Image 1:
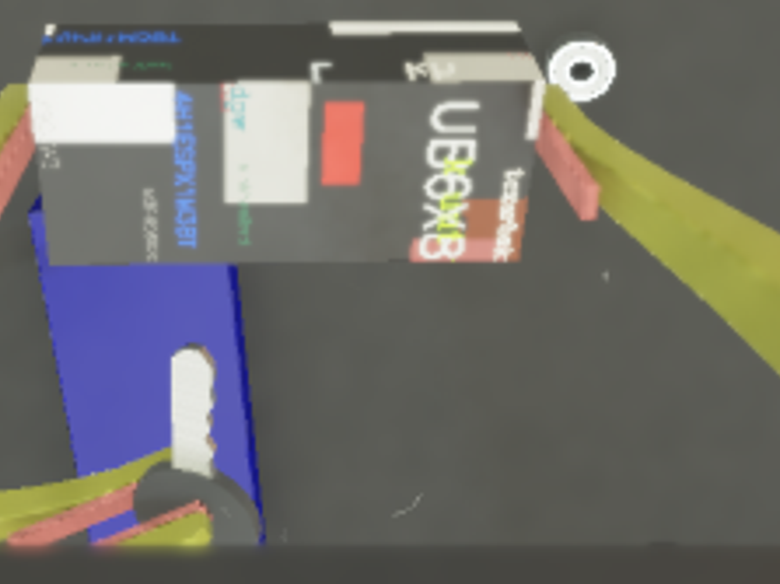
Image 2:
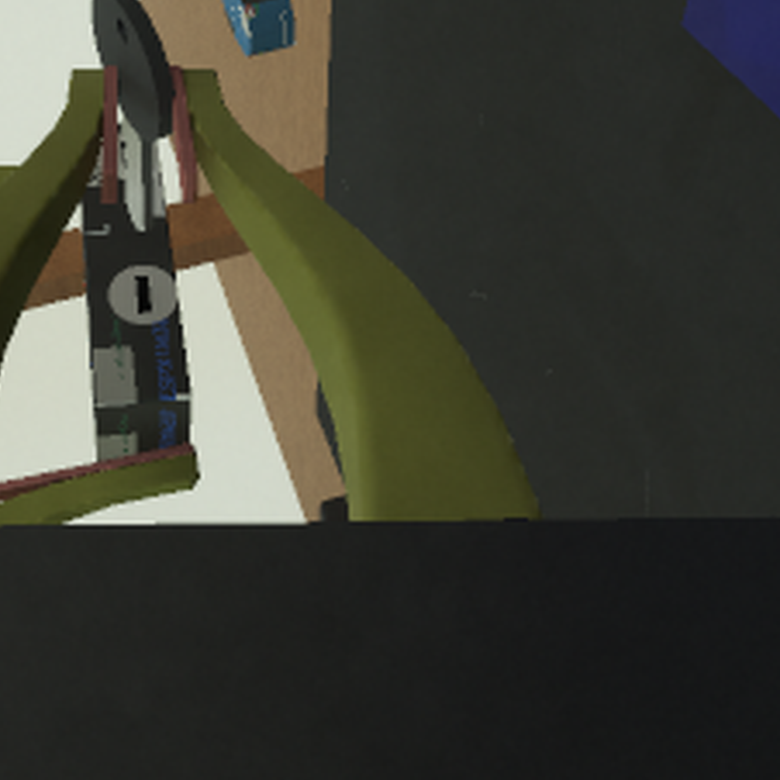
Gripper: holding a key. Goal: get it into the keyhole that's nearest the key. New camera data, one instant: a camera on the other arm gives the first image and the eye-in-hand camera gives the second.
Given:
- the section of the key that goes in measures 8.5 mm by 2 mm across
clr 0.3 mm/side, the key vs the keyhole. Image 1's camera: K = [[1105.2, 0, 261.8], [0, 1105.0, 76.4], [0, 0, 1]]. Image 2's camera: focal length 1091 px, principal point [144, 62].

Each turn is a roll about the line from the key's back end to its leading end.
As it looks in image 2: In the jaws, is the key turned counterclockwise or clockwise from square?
counterclockwise
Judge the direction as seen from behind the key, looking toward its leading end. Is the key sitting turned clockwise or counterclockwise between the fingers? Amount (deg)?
25° counterclockwise
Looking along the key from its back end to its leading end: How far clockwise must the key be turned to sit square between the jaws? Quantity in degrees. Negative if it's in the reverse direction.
25
